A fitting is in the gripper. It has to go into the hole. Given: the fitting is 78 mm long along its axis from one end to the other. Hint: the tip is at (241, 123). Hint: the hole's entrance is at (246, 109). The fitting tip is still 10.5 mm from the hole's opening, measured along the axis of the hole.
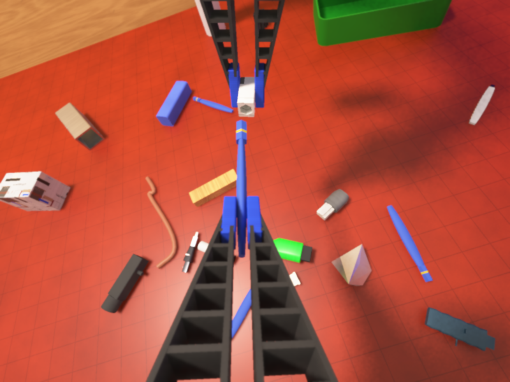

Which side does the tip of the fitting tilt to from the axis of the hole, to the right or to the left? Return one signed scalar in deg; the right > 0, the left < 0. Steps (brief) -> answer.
Tip at (241, 123)
50 mm back along its center line: (241, 198)
If it were straight, that would be at (233, 198)
The difference has a component of 7.7 px to the right
At about 2.04 px/mm, that's 7.7 / 2.04 = 3.8 mm
Its back end leans asin(3.8 / 50) = 4° that way, so its tip points to the left
Answer: -4
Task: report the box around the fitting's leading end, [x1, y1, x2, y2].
[236, 119, 246, 127]
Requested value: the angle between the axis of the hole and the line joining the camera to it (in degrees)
42°
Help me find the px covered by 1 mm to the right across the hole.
1.7
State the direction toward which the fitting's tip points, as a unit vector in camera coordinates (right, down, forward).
[-0.03, -0.87, 0.49]
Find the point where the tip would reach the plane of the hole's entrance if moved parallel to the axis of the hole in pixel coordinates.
(242, 111)
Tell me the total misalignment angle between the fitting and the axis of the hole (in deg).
4°
